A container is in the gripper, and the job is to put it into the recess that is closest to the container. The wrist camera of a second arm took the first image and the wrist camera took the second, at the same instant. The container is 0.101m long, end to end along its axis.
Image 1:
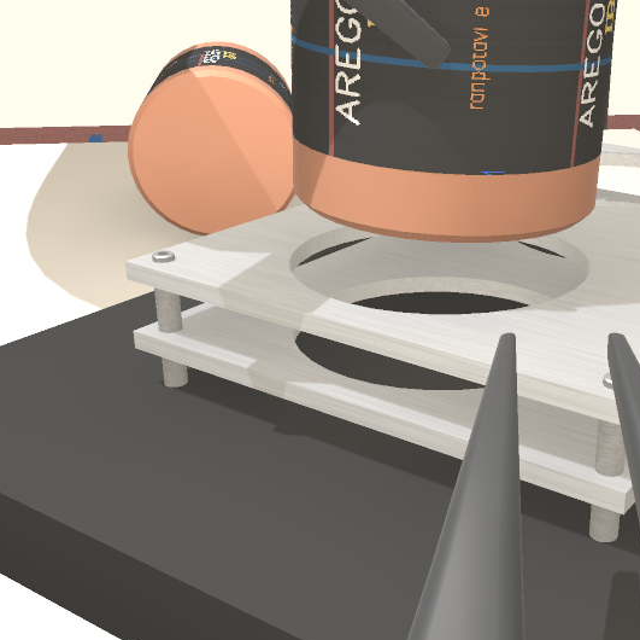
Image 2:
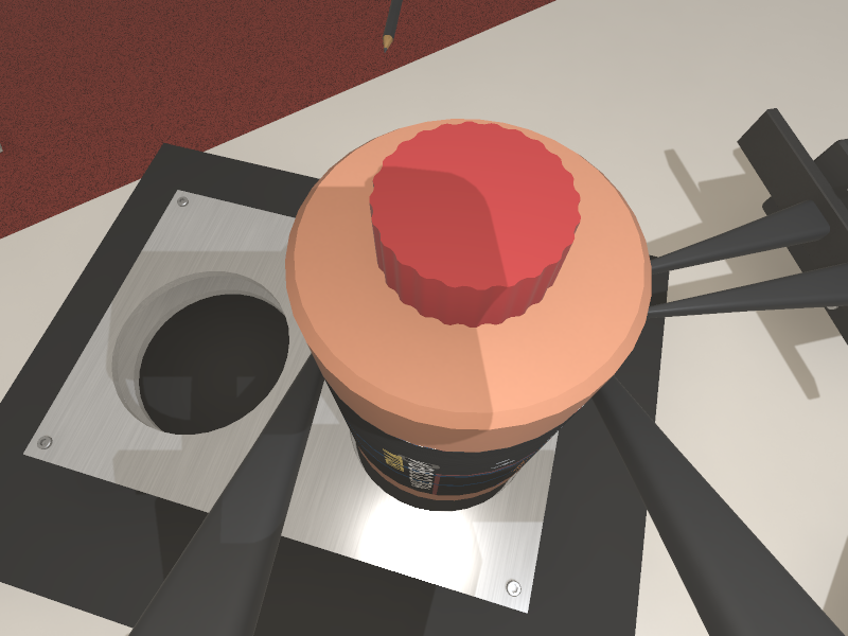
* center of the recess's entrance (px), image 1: (441, 258)
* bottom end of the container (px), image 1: (445, 198)
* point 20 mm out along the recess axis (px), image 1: (442, 168)
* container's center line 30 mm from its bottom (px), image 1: (452, 54)
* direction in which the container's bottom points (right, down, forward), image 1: [-0.07, 0.92, 0.39]
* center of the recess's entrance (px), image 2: (441, 413)
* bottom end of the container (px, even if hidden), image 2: (444, 400)
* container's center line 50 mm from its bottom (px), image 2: (454, 338)
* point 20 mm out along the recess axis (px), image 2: (443, 398)
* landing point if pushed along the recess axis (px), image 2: (442, 410)
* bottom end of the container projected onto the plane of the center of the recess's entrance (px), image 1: (444, 260)
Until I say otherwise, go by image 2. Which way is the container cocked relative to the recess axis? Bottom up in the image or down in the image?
down
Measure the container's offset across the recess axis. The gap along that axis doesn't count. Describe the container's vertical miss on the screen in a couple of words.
Too far up
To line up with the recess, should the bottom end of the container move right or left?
left
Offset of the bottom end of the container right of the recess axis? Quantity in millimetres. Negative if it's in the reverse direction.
0.7
